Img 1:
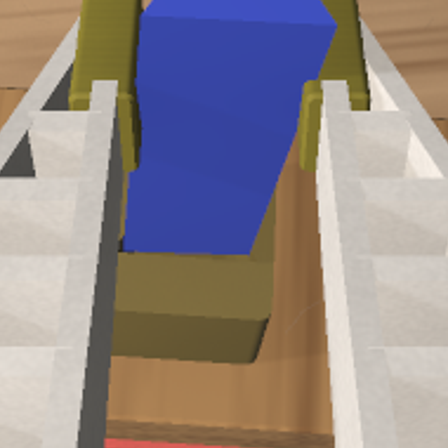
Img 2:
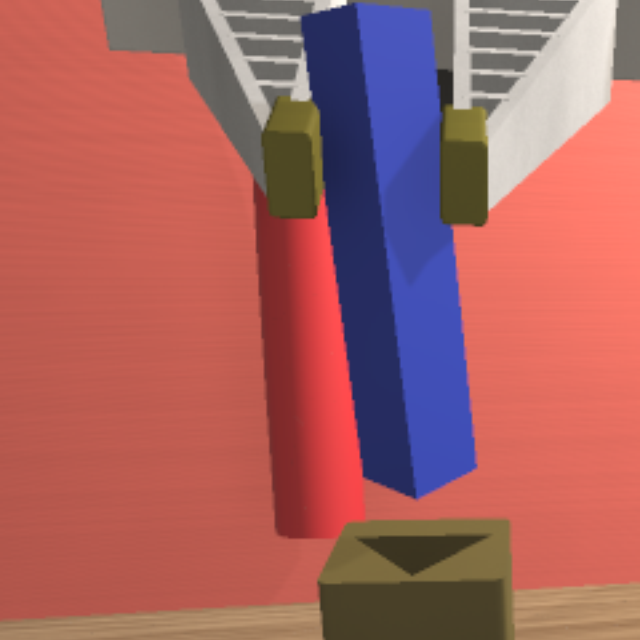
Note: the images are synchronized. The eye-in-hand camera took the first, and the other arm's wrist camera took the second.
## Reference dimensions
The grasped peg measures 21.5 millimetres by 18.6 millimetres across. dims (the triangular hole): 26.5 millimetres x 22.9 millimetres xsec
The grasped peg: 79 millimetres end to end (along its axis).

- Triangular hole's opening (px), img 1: (187, 216)
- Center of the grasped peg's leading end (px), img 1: (186, 218)
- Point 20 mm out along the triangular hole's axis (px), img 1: (190, 175)
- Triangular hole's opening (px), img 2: (420, 548)
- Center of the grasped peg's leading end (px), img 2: (419, 481)
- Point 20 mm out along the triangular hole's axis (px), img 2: (413, 442)
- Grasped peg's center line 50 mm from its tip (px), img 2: (385, 197)
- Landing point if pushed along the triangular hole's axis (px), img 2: (423, 540)
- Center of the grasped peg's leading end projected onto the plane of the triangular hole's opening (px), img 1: (185, 240)
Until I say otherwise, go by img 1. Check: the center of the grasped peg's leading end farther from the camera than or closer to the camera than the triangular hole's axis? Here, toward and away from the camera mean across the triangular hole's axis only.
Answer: Closer
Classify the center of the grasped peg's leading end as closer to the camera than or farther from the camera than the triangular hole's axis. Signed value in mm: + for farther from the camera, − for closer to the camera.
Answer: -5
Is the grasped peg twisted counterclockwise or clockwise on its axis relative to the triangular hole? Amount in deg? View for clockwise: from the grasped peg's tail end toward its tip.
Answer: Counterclockwise, 3°
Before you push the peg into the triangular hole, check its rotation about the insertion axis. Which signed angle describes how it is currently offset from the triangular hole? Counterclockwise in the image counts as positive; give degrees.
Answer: +3°
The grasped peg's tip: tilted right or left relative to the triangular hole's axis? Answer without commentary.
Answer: Left
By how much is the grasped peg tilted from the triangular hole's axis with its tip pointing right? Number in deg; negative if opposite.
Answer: -3
